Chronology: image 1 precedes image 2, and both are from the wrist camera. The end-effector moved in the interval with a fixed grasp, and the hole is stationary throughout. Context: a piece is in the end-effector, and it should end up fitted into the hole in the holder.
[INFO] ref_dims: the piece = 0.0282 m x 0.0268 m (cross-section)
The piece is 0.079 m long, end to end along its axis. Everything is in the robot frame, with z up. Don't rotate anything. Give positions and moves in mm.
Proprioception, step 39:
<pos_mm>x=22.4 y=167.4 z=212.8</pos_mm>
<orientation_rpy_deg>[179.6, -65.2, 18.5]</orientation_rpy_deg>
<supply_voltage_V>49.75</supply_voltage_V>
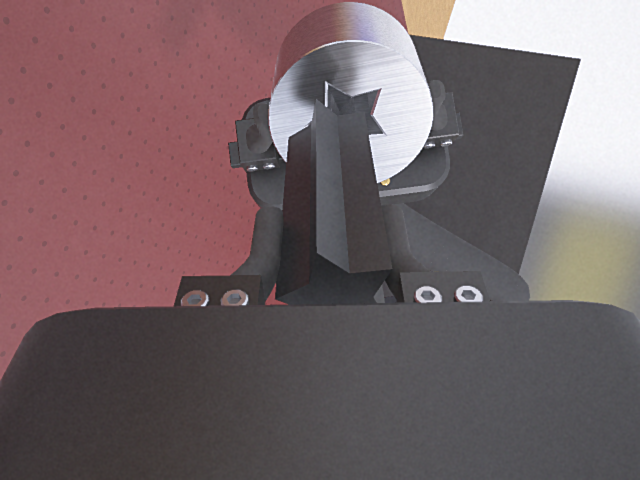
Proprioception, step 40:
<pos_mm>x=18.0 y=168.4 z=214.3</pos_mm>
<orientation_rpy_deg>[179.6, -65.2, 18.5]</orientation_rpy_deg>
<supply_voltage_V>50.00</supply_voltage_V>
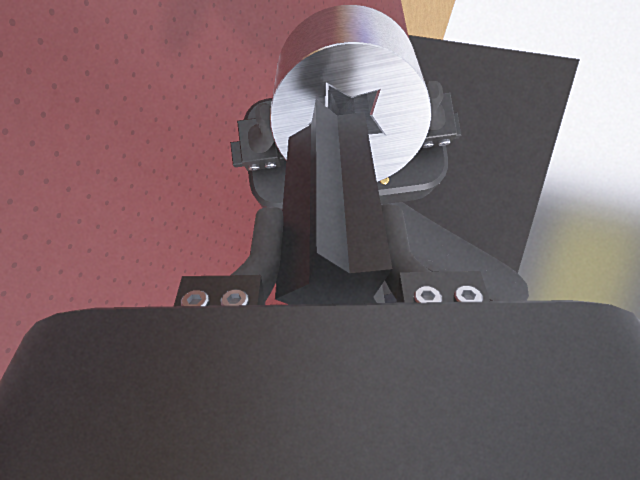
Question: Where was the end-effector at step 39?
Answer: x=22.4 y=167.4 z=212.8
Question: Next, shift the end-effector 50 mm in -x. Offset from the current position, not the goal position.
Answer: x=-50.0 y=0.0 z=0.0
